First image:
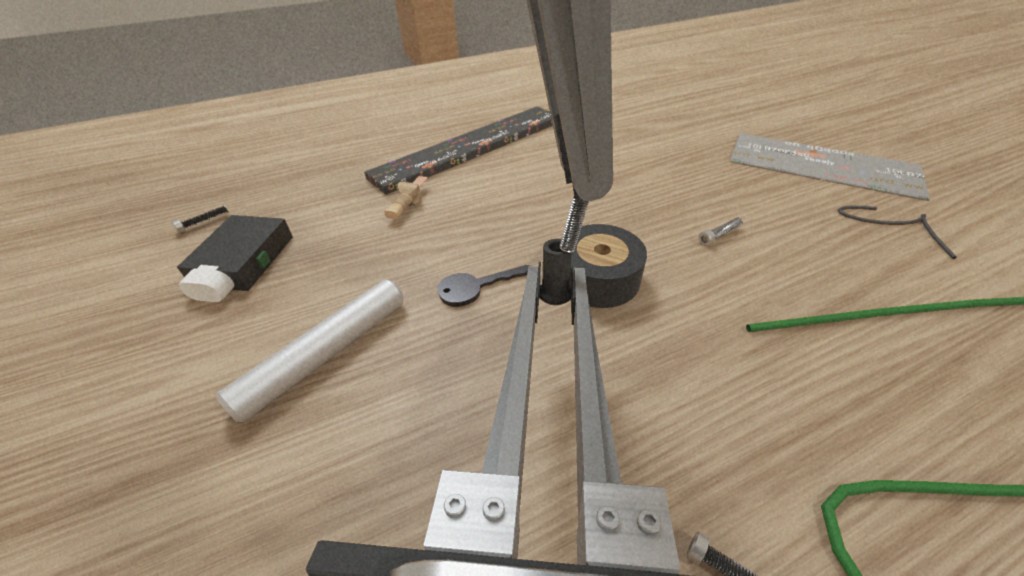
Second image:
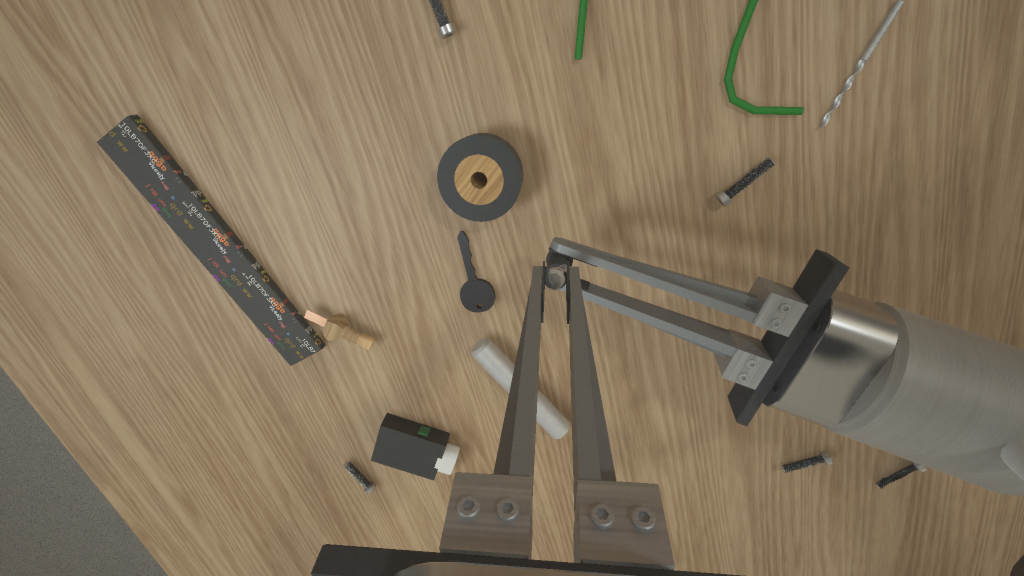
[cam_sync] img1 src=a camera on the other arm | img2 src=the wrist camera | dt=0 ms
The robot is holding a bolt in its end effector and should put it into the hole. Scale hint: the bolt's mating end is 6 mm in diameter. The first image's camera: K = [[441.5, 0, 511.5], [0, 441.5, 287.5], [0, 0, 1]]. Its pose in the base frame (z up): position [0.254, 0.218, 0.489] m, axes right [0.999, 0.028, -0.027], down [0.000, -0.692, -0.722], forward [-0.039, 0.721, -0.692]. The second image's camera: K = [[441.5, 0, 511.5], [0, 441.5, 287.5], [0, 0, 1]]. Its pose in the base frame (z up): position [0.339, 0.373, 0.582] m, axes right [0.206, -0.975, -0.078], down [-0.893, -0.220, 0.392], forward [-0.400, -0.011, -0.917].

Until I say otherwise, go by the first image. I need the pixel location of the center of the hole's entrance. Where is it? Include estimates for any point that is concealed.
[557, 246]

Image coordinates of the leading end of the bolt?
[567, 248]

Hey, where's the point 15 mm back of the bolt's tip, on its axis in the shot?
[577, 212]

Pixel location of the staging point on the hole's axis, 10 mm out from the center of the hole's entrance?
[558, 223]

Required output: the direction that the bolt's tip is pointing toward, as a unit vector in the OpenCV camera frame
[-0.18, 0.83, 0.52]

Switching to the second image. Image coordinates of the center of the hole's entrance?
[556, 274]

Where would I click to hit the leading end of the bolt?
[564, 270]

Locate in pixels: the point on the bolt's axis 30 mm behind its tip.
[555, 278]

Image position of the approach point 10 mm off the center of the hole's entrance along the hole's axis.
[555, 282]

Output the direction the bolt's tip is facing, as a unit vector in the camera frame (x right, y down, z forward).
[0.23, -0.15, 0.96]

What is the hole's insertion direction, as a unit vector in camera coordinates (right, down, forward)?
[0.16, -0.37, 0.92]

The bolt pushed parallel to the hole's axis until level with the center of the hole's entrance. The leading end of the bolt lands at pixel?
[564, 269]

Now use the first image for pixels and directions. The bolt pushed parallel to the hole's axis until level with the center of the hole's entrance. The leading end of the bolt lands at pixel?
[566, 250]

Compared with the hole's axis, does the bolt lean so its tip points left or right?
left

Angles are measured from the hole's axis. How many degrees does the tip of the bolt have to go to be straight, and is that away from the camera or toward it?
8°, away from the camera

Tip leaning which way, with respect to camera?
Toward the camera.

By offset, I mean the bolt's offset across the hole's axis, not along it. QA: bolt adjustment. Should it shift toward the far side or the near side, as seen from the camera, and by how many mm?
Far side, 2.6 mm

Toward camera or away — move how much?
2.6 mm away from the camera.
